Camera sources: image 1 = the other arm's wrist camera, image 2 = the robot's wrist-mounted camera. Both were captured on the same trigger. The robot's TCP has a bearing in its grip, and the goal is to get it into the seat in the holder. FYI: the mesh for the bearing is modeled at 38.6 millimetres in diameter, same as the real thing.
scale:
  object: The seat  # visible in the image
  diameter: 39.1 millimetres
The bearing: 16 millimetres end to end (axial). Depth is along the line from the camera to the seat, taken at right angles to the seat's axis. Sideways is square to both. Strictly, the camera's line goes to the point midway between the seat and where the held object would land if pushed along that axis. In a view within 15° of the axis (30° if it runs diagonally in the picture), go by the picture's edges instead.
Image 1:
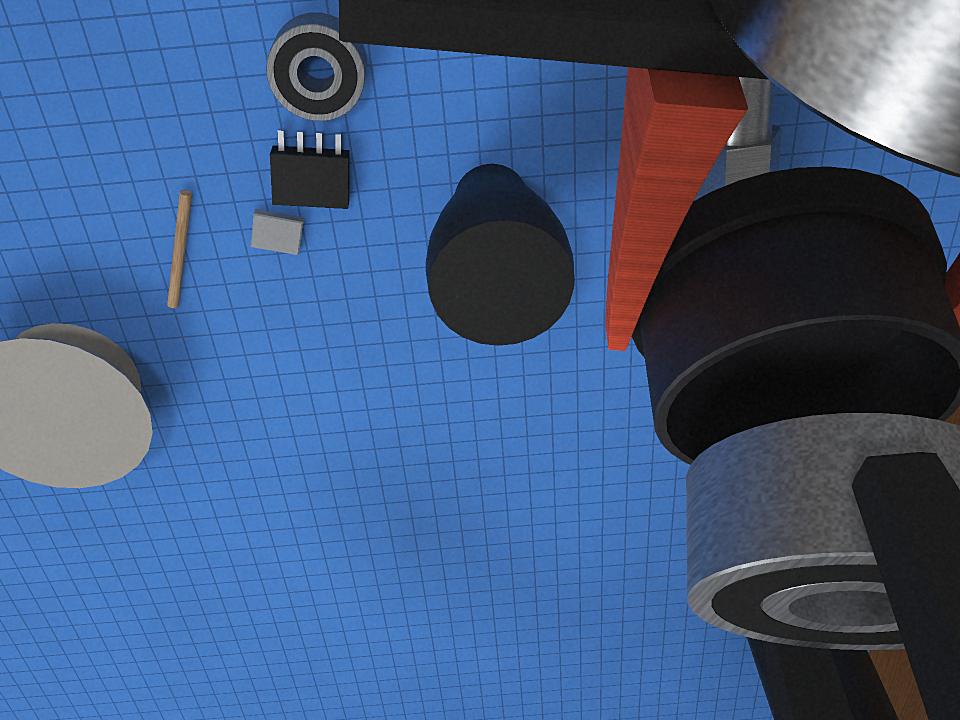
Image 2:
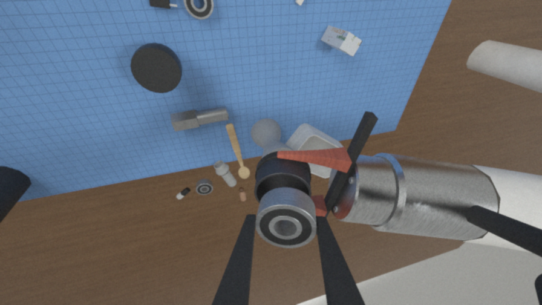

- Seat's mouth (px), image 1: x=808, y=409
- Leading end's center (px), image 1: x=840, y=482
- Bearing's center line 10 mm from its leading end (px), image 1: x=848, y=558
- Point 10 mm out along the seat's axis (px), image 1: x=824, y=474
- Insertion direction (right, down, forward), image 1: [-0.01, -0.82, 0.57]
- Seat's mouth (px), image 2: x=282, y=194
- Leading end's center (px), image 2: x=286, y=209
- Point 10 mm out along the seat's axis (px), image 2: x=282, y=205
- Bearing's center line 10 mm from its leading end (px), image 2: x=285, y=220
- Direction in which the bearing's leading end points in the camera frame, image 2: [0.13, -0.49, 0.86]
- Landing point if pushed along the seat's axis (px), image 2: x=286, y=195
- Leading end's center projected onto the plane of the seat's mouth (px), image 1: x=817, y=396

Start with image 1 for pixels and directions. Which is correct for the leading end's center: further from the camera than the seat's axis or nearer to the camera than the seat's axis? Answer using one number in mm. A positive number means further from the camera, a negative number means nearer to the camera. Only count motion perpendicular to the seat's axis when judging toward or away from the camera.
-2.9

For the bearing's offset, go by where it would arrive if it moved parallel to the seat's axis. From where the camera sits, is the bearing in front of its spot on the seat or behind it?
in front

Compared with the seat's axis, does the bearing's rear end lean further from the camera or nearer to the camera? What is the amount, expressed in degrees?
Further, 1 degree

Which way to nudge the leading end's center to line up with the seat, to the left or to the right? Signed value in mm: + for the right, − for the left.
-1.6

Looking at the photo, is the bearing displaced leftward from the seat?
No
